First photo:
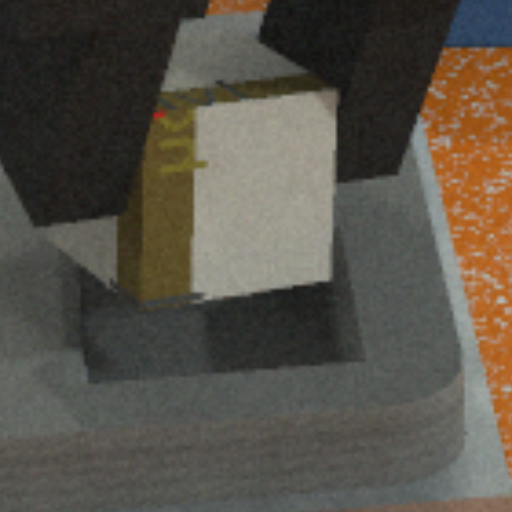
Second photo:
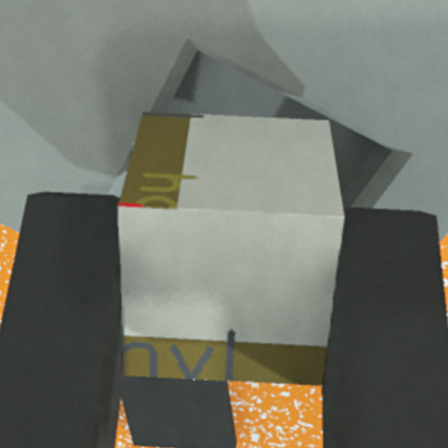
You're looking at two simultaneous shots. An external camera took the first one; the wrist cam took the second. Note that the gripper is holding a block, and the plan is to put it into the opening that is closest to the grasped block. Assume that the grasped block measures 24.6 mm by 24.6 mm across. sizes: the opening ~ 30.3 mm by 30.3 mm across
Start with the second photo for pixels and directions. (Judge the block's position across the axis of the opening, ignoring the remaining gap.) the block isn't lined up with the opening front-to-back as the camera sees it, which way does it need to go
back, away from the camera

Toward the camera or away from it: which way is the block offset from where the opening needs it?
Toward

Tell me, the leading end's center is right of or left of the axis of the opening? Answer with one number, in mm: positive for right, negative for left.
-1.6

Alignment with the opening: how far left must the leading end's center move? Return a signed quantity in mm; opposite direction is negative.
-1.6

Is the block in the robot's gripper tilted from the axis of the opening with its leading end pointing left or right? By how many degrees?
left, 7°

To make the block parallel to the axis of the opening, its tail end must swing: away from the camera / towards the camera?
away

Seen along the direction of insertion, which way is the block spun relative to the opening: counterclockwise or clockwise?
It's spun counterclockwise.

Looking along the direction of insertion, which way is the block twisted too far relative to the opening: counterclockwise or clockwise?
counterclockwise

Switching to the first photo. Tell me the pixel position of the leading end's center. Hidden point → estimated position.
(188, 261)

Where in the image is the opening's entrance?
(207, 301)

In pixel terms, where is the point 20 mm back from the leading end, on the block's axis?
(192, 100)

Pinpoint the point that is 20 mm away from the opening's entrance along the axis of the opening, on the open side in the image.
(197, 150)

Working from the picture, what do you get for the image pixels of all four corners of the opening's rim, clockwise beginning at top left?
(76, 251), (324, 232), (346, 354), (83, 375)

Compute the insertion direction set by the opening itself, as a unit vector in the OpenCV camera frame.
[0.03, 0.88, 0.48]

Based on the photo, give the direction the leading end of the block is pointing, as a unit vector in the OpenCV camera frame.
[-0.04, 0.93, 0.36]

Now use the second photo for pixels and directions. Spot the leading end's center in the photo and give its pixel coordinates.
(231, 195)

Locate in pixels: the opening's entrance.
(245, 186)

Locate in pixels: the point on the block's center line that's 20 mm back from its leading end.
(227, 282)

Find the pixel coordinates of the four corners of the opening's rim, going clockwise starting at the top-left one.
(194, 56), (392, 158), (289, 297), (113, 211)

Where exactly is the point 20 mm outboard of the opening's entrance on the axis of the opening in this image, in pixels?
(221, 276)

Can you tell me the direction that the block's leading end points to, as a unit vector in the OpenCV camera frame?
[0.04, -0.48, 0.88]

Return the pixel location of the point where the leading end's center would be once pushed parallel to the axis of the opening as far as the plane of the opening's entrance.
(237, 175)

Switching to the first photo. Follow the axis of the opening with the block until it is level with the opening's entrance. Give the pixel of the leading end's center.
(191, 298)

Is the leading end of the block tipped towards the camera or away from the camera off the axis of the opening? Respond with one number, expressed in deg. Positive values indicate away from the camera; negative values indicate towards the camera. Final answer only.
-7

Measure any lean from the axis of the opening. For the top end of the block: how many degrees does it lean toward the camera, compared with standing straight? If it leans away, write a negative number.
-7°
